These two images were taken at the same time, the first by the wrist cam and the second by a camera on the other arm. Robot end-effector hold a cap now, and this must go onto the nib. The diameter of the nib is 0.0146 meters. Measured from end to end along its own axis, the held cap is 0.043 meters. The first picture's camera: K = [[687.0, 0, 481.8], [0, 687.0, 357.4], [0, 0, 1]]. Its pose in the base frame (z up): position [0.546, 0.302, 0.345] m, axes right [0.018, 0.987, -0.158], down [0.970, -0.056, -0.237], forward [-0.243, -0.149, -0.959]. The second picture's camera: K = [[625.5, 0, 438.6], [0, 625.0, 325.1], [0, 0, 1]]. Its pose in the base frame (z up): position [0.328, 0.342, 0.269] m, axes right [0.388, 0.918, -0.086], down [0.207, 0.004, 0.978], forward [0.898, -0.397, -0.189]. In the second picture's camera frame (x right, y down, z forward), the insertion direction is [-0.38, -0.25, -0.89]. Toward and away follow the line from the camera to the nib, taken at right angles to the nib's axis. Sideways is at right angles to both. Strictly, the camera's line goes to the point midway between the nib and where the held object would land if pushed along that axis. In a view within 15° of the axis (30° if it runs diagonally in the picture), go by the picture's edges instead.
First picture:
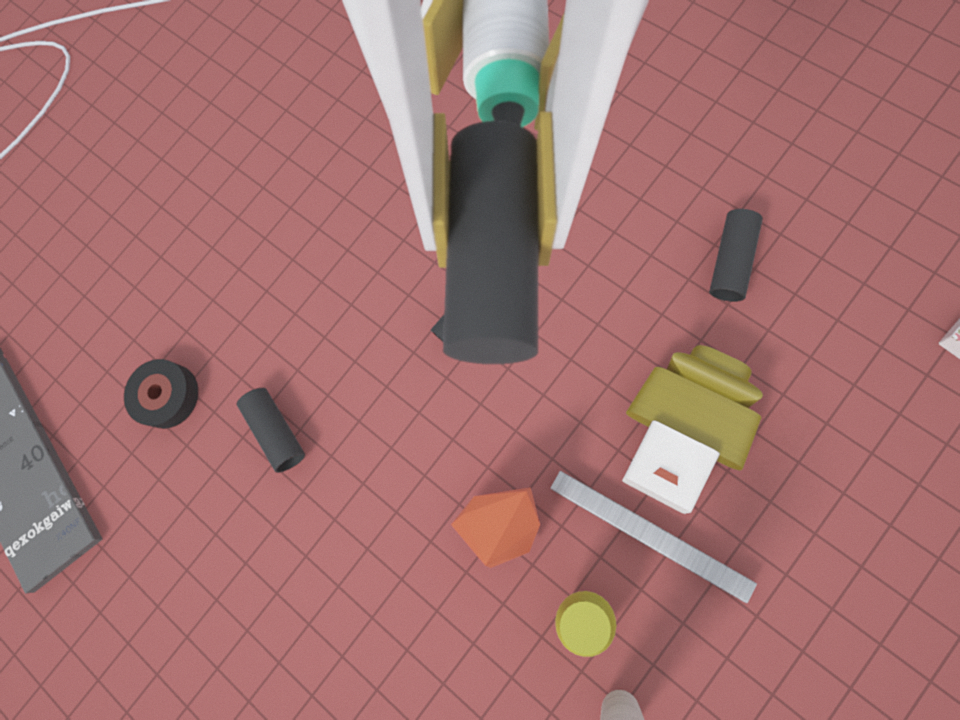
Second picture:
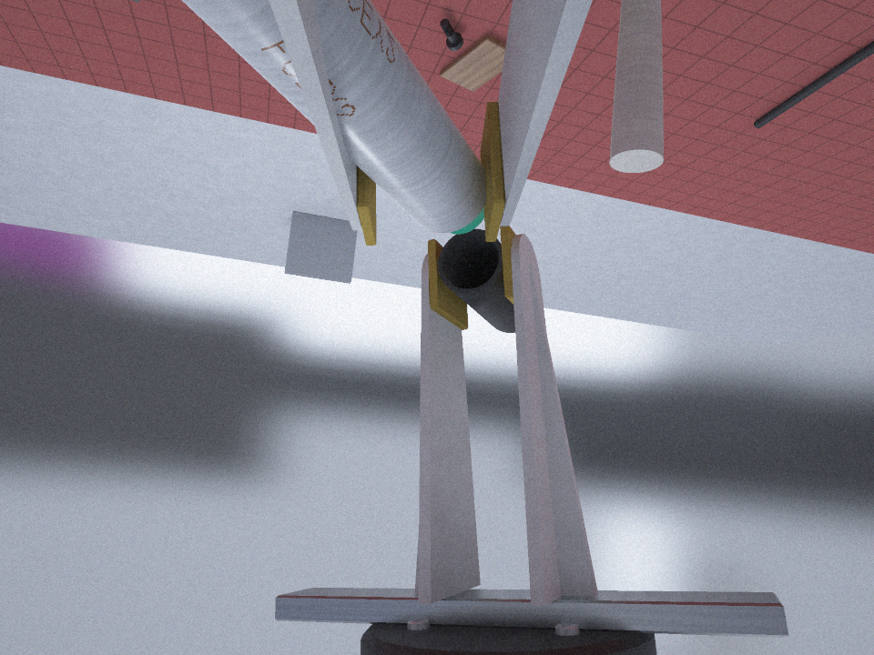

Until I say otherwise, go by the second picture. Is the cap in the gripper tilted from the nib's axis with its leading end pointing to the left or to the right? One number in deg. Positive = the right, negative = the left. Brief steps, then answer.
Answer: Leading end at (470, 260)
30 mm back along its center line: (500, 294)
If it were straight, that would be at (504, 294)
The difference has a component of 2.2 px to the left
At about 3.37 px/mm, that's 2.2 / 3.37 = 0.7 mm
Its tail end leans asin(0.7 / 30) = 1° that way, so its leading end points to the right
=> 1
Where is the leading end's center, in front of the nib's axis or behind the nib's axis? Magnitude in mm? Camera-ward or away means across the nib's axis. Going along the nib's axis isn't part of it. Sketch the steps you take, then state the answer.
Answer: The second picture: leading end at (470, 260), nib at (469, 216)
The first picture: leading end at (494, 146), nib at (508, 132)
Let g be the gap along the axis, d the offset away from the second picture's camera, and s the offset to the right in the second picture
s ≈ -7.2 mm
In the second picture it looks 8.5 mm out along the axis: 0.52 g - 0.85 d - 0.04 s = 8.5
In the first picture it looks 2.5 mm out along the axis: 0.83 g + 0.44 d + 0.35 s = 2.5
Solving: g = 8.4 mm, d = -4.5 mm
=> In front, 4.5 mm
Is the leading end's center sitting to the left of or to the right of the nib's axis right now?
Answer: Left
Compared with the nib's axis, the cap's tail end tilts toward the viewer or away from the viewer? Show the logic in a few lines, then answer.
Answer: Leading end at (470, 260)
30 mm back along its center line: (500, 294)
If it were straight, that would be at (504, 294)
The difference has a component of 2.5 px away from the viewer
At about 3.06 px/mm, that's 2.5 / 3.06 = 0.8 mm
Its tail end leans asin(0.8 / 30) = 2° that way, so its leading end points toward the viewer
=> Away
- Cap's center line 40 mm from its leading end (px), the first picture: (490, 335)
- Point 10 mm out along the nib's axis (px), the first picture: (509, 173)
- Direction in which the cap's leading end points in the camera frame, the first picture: [0.02, -0.96, 0.27]
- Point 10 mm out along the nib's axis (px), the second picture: (482, 232)
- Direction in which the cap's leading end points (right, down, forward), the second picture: [-0.35, -0.24, -0.90]
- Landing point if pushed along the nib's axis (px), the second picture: (458, 248)
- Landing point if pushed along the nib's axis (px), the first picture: (493, 110)
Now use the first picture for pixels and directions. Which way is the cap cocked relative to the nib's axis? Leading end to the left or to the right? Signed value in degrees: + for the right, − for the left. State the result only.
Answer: 2
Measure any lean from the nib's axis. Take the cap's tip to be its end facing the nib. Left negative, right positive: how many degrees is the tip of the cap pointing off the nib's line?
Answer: 2°
